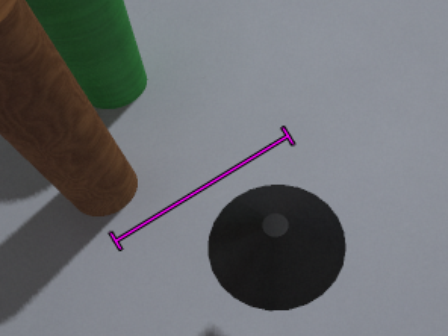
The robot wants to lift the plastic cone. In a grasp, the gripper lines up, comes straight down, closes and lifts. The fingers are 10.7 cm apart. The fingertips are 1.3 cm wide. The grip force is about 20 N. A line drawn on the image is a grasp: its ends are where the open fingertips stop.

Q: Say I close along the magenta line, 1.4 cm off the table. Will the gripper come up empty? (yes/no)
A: yes
